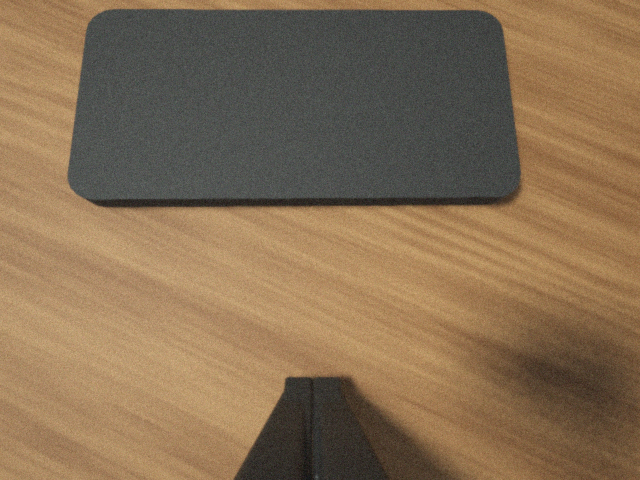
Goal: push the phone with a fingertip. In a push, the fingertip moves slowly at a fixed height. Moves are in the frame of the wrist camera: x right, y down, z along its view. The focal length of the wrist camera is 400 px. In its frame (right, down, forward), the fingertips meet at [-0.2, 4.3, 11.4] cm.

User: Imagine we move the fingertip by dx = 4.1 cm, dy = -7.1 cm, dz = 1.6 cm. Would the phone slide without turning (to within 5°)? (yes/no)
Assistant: no
